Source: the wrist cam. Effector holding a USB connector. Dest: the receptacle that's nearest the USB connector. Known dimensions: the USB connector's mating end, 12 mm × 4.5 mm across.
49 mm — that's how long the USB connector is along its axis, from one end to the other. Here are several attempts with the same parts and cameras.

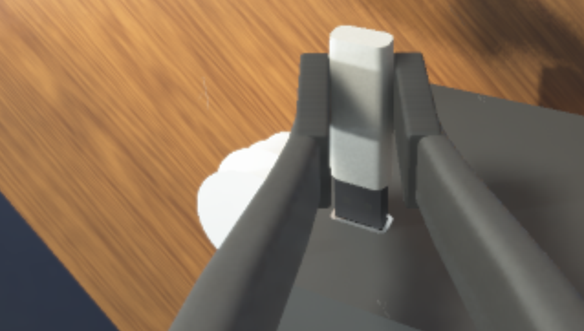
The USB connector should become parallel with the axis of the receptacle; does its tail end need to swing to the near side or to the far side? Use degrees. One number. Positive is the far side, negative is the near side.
0
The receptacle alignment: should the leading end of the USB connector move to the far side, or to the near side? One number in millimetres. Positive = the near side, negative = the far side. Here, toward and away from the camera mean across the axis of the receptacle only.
0.0
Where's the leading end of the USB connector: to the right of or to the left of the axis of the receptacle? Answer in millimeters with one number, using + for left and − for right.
0.1
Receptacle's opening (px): [361, 217]
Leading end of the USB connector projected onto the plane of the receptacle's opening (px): [361, 217]

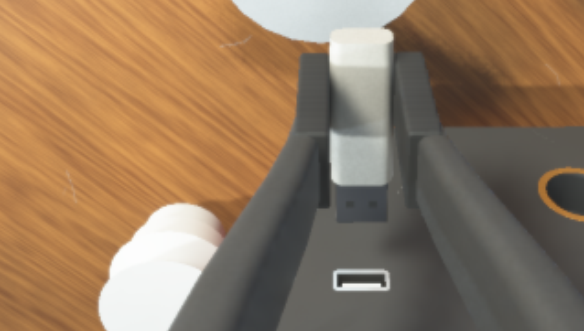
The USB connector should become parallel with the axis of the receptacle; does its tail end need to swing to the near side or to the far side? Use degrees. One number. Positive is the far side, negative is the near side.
0
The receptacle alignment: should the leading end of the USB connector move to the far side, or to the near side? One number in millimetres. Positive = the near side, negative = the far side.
0.0
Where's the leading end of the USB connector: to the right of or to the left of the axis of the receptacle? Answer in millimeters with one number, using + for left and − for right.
0.0
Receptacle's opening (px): [361, 280]
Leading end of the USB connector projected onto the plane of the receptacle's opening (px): [361, 280]

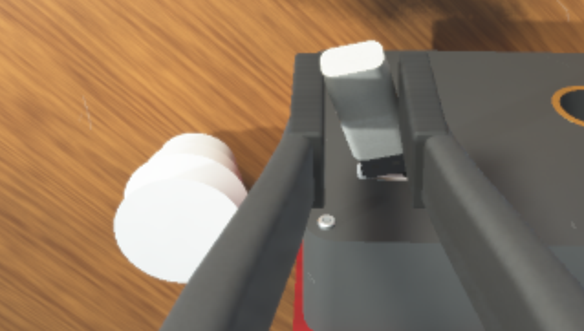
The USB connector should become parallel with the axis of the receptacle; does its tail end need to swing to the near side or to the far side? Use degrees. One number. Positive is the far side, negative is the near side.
26
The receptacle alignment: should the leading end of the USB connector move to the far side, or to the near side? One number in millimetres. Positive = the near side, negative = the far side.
-1.2
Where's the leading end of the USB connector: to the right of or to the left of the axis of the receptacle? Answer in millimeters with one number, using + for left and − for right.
-0.9
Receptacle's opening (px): [384, 171]
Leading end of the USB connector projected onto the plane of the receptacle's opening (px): [387, 174]

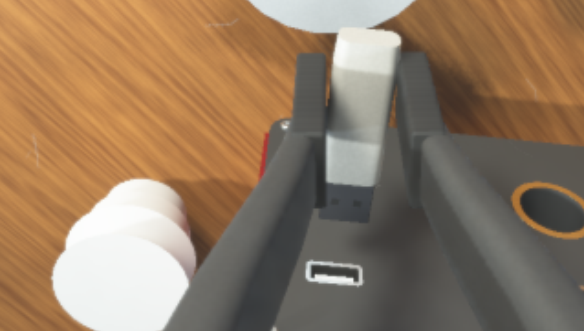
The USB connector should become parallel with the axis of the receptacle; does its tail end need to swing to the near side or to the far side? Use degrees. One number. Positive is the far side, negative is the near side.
0
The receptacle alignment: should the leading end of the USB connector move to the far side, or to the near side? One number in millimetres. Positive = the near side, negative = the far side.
0.1
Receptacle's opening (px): [334, 273]
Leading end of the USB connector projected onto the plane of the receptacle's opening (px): [334, 273]

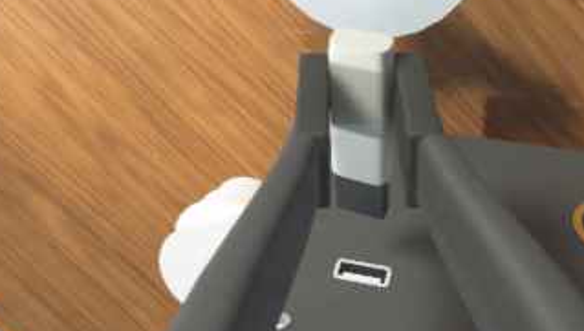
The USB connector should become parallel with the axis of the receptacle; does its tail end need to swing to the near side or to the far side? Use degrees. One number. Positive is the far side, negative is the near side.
5
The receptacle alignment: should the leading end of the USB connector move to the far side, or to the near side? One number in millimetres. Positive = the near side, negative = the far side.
0.0
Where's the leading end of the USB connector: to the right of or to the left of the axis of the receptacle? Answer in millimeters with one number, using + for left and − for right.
0.0
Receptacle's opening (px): [362, 272]
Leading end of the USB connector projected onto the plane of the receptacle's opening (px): [362, 272]

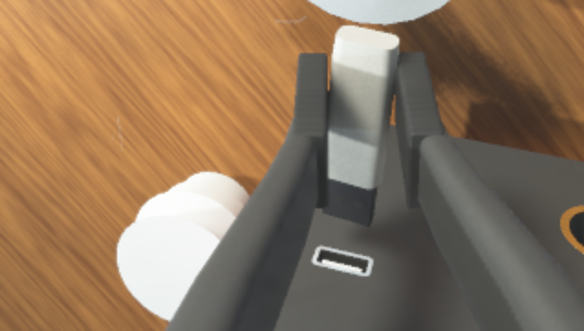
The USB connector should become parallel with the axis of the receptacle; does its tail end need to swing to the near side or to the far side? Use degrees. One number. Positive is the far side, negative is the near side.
3
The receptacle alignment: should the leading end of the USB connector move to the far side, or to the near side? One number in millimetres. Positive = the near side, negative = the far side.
3.3
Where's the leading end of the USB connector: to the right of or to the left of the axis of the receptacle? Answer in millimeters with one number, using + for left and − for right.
0.0
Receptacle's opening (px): [342, 261]
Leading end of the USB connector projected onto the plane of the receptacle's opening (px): [343, 251]

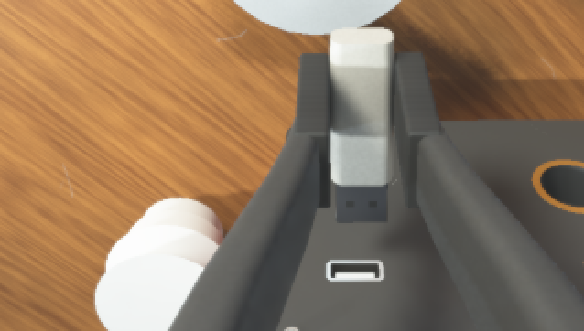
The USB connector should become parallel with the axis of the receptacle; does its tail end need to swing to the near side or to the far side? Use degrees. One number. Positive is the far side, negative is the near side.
0
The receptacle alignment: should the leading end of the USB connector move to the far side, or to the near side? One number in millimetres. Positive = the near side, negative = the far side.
-1.2
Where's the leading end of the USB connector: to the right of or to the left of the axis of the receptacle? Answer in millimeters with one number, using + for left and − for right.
-1.5
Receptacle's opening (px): [355, 270]
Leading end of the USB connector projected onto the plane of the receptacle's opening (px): [361, 274]

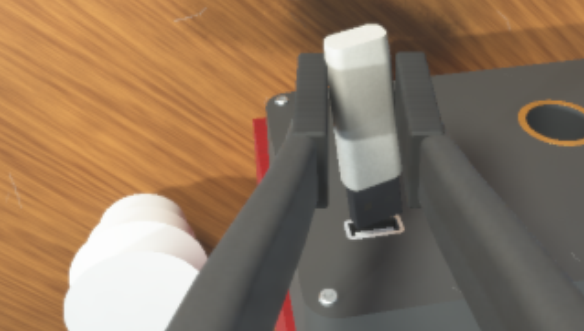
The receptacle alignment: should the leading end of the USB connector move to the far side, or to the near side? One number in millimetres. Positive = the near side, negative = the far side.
-2.3
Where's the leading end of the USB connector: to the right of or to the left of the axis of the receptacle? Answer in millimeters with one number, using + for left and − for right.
-0.6
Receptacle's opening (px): [373, 226]
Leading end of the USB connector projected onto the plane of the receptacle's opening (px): [376, 233]
